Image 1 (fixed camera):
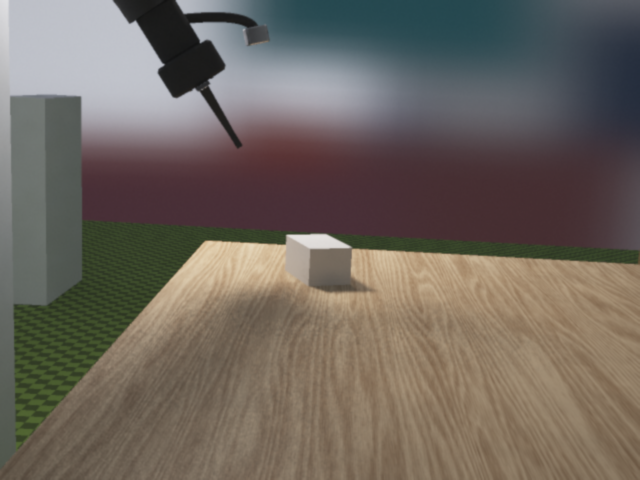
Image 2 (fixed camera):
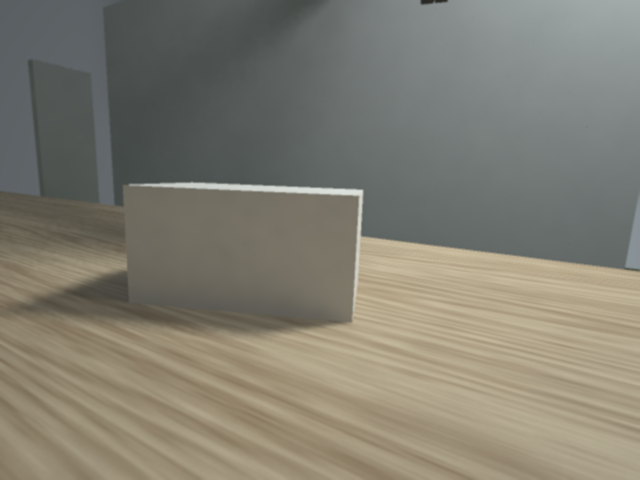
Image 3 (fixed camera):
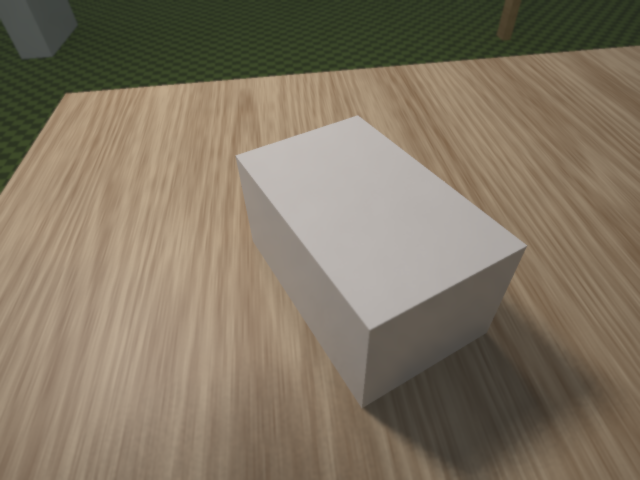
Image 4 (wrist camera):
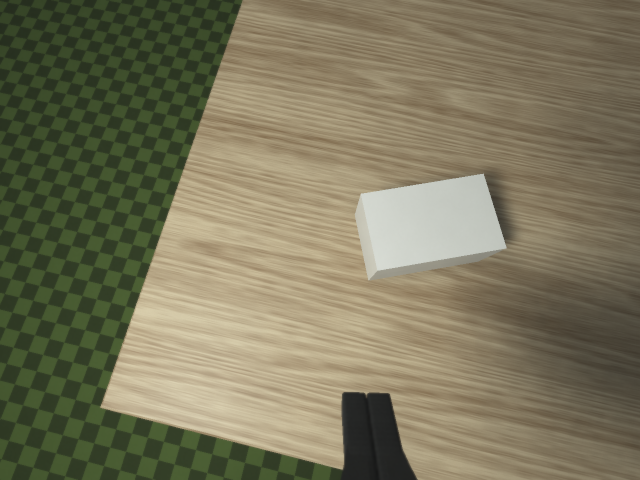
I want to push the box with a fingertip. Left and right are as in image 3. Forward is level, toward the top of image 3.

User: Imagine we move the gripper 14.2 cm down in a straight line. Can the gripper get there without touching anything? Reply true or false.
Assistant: true
